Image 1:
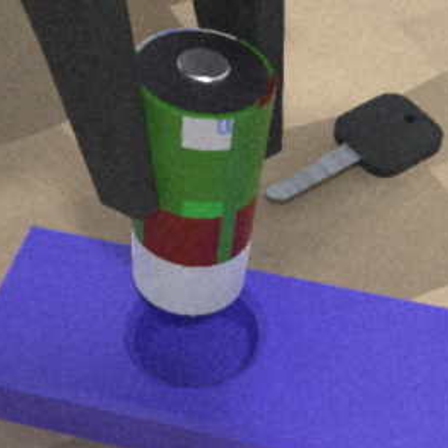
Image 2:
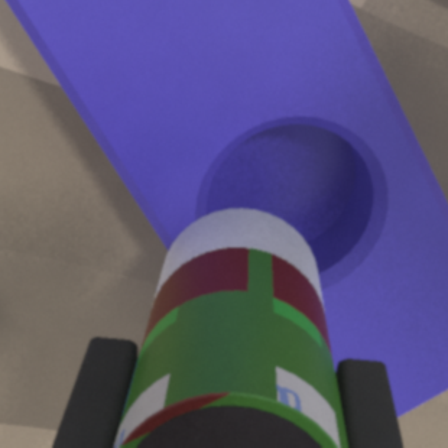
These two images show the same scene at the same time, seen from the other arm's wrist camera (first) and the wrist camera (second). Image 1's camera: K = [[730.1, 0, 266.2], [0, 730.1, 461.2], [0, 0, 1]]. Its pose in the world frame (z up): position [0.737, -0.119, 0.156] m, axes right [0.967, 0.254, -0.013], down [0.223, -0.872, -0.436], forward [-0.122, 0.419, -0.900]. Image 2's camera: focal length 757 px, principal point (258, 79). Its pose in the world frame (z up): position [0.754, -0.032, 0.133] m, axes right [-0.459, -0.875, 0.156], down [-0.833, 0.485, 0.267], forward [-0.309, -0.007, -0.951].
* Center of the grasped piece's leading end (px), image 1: (188, 273)
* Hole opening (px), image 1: (195, 329)
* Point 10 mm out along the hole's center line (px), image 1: (190, 301)
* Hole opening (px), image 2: (293, 209)
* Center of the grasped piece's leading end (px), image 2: (240, 281)
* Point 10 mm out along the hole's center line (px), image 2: (306, 237)
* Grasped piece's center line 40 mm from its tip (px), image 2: (232, 442)
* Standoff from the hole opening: 2.1 mm
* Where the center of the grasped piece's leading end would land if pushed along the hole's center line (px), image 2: (238, 274)
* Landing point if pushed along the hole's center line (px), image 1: (189, 279)
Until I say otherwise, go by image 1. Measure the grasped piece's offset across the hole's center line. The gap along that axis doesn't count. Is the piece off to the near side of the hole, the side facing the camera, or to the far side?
far
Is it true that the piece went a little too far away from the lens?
Yes
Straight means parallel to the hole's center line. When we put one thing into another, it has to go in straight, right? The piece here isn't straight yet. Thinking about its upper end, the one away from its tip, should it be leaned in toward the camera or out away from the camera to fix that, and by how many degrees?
In toward the camera, 2.2 degrees.
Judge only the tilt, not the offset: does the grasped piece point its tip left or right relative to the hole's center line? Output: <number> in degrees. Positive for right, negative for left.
-9.5
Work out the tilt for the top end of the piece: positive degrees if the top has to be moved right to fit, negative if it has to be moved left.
-9.5°
